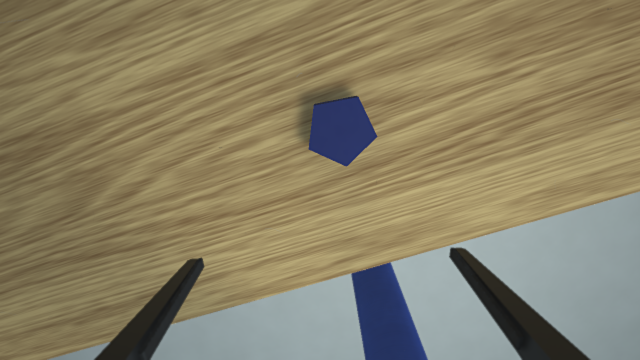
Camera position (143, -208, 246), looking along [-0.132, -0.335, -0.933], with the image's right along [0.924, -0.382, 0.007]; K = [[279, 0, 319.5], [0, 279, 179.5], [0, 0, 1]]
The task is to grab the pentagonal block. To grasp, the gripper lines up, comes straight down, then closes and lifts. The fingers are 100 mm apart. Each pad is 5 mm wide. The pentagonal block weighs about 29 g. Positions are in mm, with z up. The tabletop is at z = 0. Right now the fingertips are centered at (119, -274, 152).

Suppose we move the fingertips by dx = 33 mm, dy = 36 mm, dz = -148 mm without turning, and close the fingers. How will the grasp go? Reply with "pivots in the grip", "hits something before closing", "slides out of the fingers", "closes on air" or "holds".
holds

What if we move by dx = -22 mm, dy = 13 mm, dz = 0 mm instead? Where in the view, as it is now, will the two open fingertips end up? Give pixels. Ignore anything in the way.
(138, 254) and (387, 244)

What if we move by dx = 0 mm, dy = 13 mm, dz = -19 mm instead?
(204, 214) and (424, 204)

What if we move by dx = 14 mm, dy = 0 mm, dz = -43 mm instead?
(255, 203) and (439, 195)

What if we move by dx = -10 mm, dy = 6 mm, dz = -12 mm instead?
(187, 241) and (412, 231)
